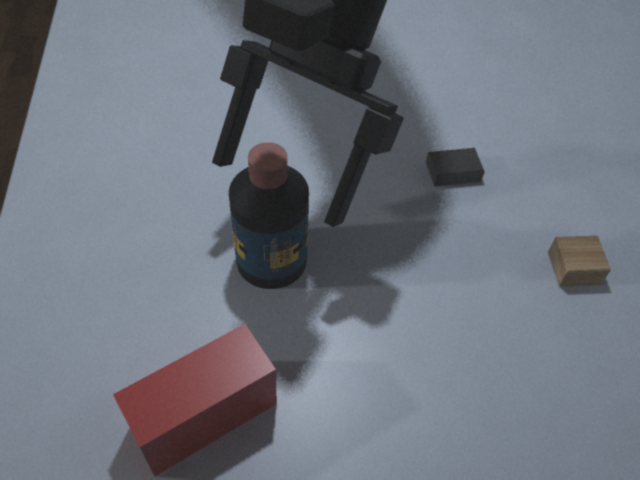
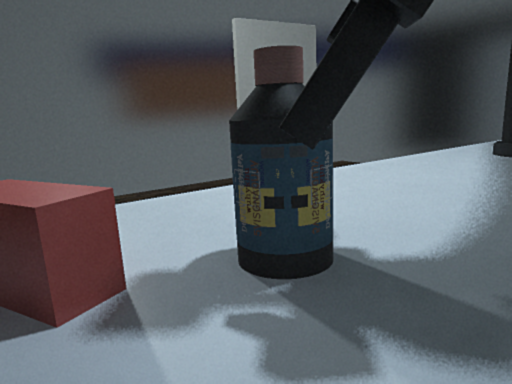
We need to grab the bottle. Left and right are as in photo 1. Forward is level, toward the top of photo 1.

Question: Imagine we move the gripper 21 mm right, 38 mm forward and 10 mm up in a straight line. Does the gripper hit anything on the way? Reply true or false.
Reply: false
